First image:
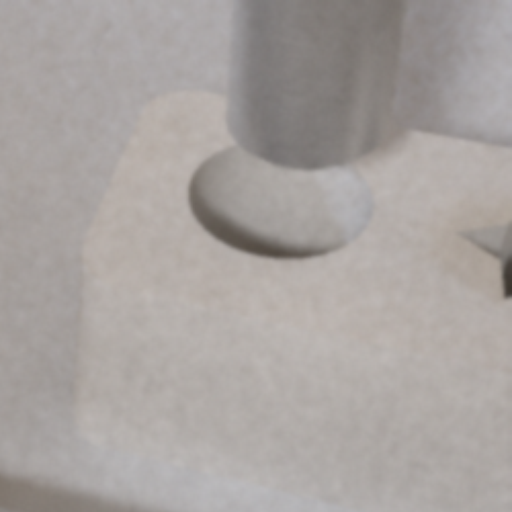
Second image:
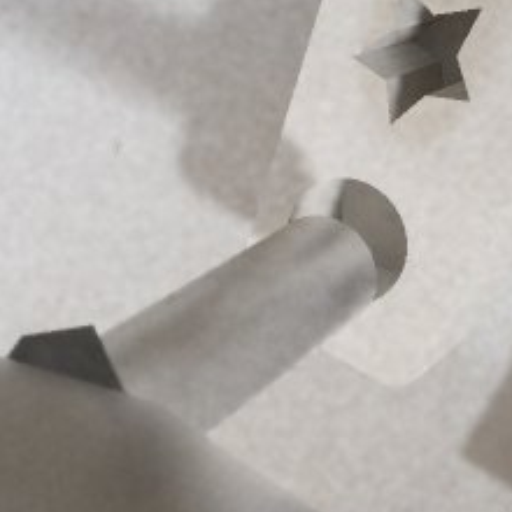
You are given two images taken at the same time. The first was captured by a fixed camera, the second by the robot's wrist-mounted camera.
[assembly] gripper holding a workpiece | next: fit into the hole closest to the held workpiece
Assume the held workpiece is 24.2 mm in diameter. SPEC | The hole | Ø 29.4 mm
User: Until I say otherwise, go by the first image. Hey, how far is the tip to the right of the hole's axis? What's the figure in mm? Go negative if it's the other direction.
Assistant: 2.1
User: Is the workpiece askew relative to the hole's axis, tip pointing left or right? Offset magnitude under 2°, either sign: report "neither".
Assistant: right
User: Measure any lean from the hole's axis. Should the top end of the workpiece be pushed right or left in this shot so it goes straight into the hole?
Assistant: Right.
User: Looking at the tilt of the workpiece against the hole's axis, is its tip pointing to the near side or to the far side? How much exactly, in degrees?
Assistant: 0°
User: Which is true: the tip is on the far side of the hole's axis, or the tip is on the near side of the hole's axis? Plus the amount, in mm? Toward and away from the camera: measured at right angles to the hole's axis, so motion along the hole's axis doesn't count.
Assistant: 5.8 mm to the near side
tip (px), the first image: (306, 127)
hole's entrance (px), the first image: (280, 197)
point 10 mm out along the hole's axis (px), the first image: (288, 148)
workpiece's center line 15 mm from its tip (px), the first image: (315, 43)
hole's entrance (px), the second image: (343, 243)
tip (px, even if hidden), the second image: (326, 269)
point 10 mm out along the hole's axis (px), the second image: (321, 256)
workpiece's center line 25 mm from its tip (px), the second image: (257, 315)
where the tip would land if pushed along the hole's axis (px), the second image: (369, 243)
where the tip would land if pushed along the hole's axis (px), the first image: (289, 222)
